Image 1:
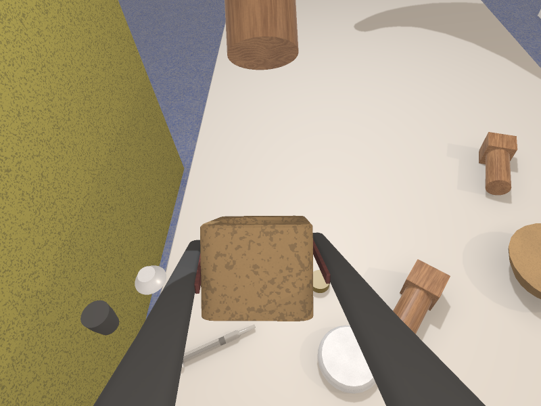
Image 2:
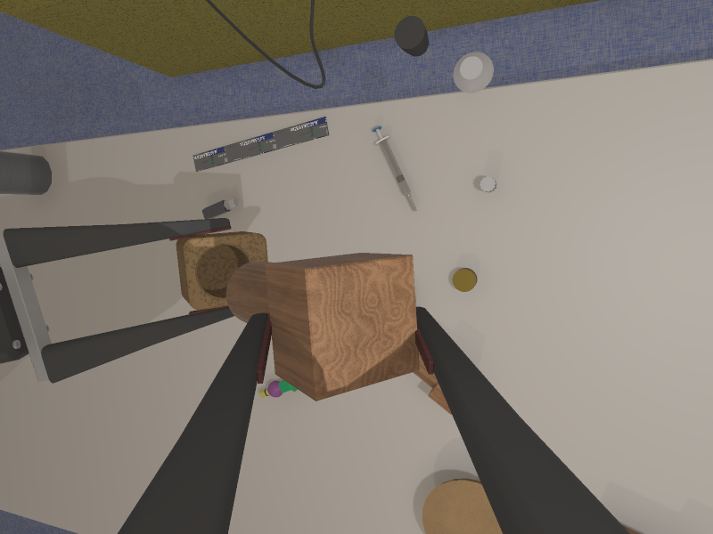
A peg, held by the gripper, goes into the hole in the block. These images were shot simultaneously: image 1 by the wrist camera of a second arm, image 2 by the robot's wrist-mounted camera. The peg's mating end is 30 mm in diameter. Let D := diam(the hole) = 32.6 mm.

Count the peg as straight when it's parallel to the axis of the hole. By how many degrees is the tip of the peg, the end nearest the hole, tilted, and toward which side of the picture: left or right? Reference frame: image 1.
2° to the right

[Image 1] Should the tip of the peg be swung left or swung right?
It should be swung left.

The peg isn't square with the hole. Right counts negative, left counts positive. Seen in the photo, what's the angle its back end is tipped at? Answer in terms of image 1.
2°

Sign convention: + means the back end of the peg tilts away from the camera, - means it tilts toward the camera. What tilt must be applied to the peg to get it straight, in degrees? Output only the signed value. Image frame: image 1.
-4

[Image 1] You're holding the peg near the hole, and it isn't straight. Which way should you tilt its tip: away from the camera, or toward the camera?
away

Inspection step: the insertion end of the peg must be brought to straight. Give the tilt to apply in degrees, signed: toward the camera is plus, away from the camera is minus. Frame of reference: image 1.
-4°

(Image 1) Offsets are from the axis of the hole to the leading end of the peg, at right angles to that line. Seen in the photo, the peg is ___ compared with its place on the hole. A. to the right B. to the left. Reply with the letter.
A

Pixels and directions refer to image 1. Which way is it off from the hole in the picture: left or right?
Right
